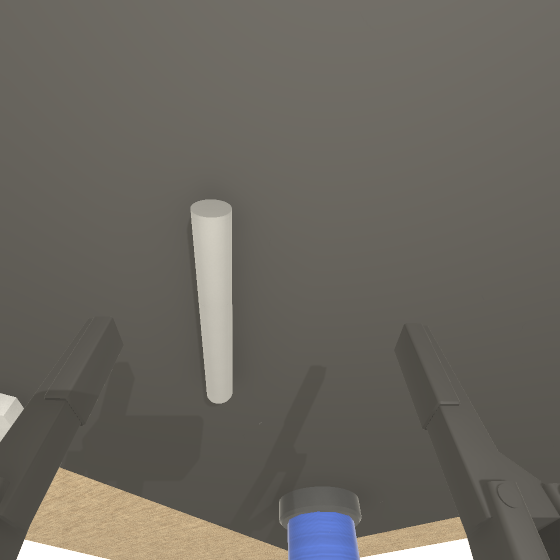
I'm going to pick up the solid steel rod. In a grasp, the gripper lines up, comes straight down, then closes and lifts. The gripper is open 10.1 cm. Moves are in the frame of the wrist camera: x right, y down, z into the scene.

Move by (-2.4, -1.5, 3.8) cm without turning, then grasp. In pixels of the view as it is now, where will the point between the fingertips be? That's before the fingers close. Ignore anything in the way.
(215, 290)

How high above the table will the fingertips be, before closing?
1.5 cm

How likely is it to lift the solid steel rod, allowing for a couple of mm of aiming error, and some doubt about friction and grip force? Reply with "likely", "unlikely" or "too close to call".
unlikely

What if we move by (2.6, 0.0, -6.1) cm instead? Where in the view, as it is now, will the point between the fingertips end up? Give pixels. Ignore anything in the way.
(390, 393)

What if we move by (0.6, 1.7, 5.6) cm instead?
(277, 348)
